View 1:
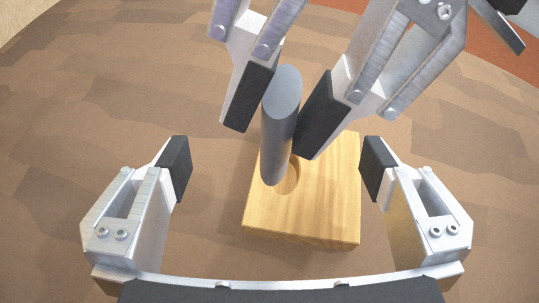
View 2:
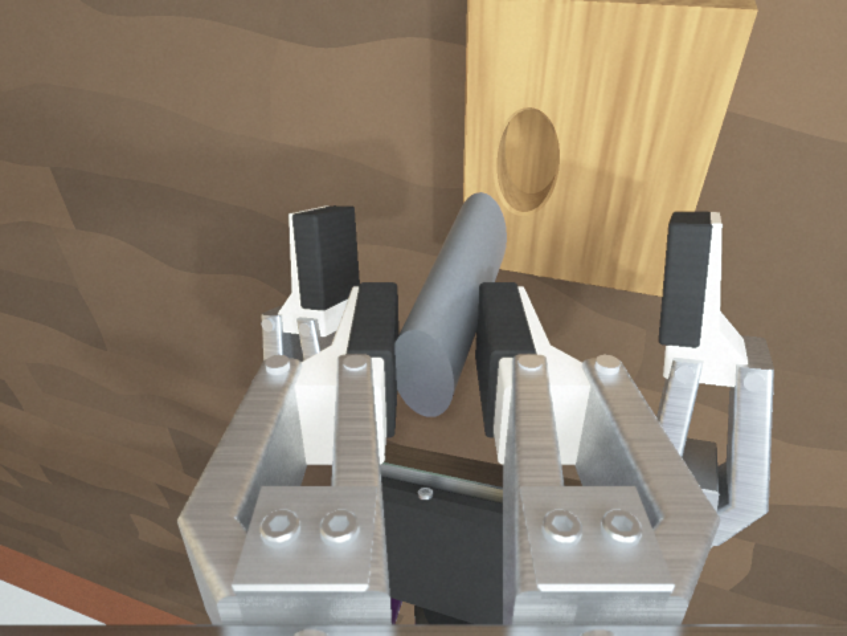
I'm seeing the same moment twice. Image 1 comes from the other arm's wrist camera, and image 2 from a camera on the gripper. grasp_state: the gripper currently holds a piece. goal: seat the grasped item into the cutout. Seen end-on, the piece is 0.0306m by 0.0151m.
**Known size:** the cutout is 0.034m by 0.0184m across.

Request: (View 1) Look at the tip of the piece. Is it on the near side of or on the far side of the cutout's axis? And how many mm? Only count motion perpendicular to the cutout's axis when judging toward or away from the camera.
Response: Near side, 11.0 mm
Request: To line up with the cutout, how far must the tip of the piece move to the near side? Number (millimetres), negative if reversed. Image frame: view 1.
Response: -11.0
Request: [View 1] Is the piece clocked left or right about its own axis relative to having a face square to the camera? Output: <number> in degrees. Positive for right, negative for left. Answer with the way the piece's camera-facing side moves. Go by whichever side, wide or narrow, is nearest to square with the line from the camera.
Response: -4.0
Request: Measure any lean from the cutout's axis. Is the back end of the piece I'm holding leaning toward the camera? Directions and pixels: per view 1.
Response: Yes.
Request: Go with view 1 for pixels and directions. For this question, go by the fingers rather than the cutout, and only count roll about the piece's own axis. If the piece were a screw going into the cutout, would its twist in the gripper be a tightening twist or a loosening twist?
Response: It would be a loosening twist of 2.9 degrees.
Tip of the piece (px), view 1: (274, 160)
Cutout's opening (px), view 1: (285, 171)
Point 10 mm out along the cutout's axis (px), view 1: (286, 162)
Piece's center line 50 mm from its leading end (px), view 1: (281, 96)
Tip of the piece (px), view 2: (481, 237)
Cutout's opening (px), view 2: (525, 165)
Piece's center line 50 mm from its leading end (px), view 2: (428, 363)
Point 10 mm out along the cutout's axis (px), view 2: (519, 180)
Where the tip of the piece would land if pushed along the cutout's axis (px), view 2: (500, 194)
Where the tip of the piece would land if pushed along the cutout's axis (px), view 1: (271, 184)
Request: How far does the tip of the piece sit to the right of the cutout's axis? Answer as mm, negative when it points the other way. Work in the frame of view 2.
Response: -3.3
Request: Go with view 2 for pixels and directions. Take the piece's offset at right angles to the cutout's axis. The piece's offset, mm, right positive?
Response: -3.3 mm
